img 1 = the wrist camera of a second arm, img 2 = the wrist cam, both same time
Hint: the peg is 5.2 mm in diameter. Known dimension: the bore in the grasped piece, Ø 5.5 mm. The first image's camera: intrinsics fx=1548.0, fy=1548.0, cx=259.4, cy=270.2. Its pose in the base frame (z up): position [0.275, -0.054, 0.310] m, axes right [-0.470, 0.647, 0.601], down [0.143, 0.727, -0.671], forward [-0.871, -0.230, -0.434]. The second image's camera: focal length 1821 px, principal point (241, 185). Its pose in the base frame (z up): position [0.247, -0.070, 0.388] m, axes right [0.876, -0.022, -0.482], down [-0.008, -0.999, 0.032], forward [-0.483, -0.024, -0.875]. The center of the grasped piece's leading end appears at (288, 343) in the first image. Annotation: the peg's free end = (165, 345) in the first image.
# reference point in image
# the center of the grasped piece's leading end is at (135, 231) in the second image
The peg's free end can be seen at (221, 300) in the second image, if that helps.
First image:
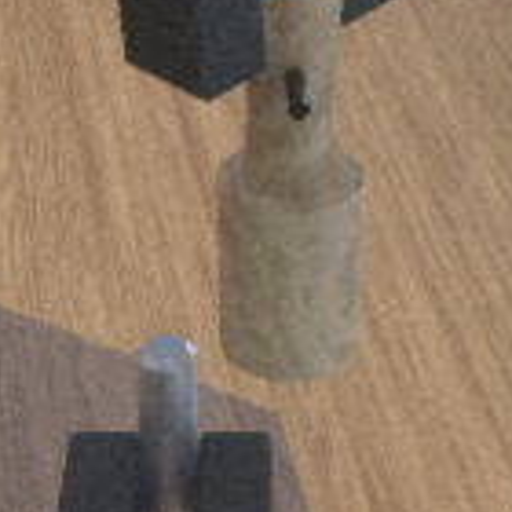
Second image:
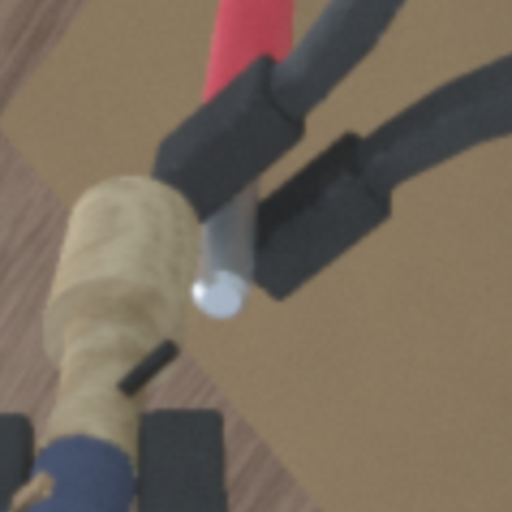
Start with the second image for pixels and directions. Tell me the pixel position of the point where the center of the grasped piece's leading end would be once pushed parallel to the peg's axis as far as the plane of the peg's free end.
(135, 230)
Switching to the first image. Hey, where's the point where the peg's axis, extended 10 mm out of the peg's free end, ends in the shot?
(160, 246)
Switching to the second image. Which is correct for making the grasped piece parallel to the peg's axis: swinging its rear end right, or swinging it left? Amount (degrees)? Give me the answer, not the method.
0°
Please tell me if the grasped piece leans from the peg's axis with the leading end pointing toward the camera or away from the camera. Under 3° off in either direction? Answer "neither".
neither
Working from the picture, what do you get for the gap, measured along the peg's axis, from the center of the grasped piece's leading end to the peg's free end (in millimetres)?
0 mm
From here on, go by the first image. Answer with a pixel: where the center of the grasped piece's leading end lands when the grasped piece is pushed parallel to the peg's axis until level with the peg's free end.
(288, 344)
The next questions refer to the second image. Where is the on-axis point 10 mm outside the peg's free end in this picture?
(213, 364)
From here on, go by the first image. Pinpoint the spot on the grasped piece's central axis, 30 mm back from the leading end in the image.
(292, 16)
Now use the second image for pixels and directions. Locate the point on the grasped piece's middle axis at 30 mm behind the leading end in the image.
(91, 441)
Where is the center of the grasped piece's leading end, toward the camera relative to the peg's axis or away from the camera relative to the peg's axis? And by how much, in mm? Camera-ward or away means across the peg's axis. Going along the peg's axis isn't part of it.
toward, 6 mm
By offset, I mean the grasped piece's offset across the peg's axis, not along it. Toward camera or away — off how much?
6 mm toward the camera.
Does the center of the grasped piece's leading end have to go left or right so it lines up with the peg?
right
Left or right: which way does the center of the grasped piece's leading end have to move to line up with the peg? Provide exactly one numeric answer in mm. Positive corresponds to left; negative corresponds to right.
-9
